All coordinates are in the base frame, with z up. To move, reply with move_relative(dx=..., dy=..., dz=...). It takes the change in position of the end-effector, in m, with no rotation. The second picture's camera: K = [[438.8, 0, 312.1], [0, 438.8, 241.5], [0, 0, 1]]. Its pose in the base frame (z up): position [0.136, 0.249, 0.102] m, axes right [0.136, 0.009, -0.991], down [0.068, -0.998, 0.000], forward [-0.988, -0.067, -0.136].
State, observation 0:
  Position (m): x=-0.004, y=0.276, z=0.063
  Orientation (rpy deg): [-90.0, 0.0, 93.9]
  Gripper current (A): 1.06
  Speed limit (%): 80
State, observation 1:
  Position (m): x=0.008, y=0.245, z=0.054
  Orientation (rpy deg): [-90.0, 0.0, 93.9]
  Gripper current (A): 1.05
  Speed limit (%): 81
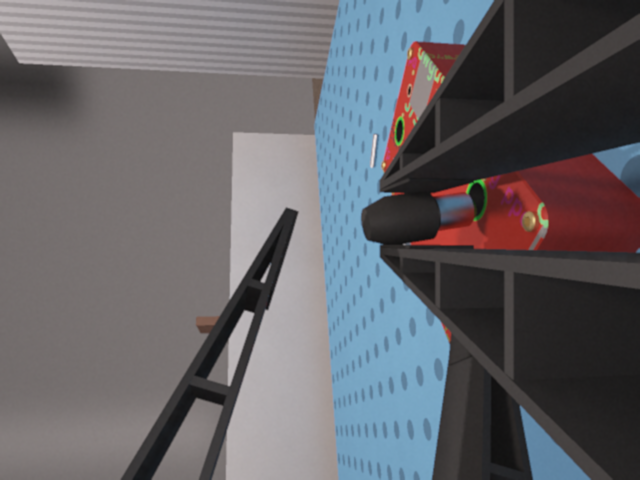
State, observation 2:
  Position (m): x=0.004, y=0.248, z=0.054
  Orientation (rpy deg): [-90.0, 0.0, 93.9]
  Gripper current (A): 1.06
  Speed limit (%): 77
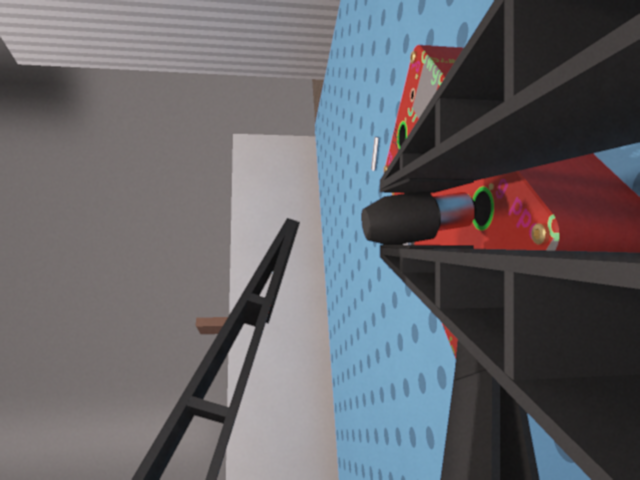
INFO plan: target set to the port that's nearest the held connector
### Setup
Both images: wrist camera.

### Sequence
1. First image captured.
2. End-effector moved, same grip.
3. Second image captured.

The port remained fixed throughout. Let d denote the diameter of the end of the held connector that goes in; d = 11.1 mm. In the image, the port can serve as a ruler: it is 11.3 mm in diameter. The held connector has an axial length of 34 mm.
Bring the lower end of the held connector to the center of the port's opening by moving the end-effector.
move_relative(dx=0.000, dy=0.000, dz=-0.004)
